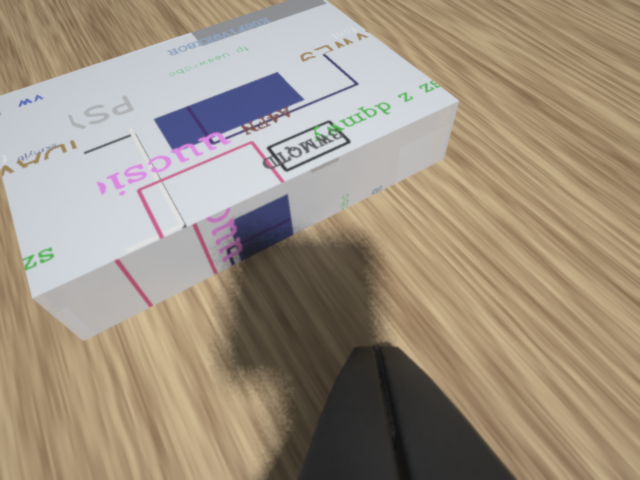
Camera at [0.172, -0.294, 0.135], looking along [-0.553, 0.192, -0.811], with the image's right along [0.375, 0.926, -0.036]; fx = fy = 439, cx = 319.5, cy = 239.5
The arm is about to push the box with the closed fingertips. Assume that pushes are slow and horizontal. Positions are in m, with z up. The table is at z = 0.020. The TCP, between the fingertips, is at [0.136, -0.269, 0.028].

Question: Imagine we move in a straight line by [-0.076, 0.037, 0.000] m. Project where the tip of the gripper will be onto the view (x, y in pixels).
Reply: [373, 131]

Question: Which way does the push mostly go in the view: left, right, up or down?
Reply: up

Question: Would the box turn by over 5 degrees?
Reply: Yes
